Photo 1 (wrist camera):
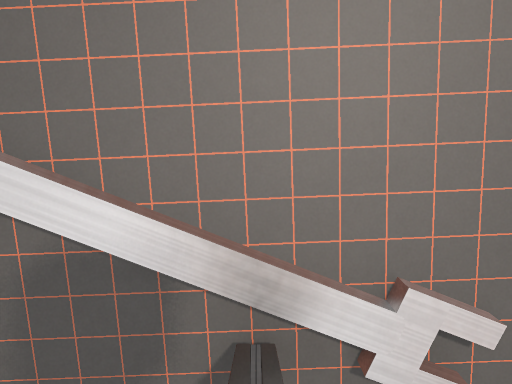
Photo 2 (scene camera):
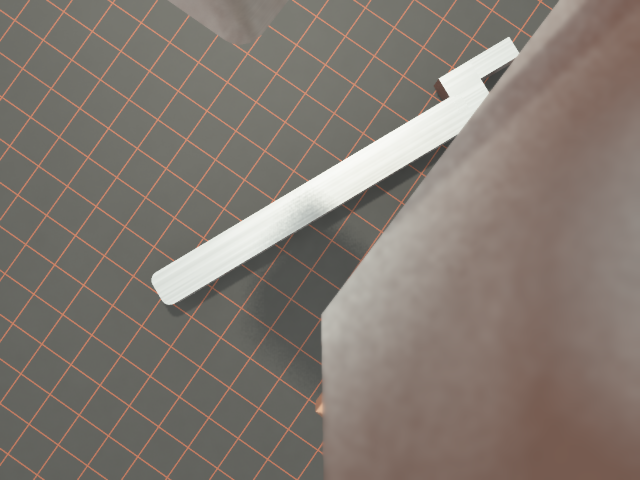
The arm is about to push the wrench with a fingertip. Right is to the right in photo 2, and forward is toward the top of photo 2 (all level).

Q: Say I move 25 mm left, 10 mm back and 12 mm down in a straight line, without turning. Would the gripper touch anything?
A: Yes
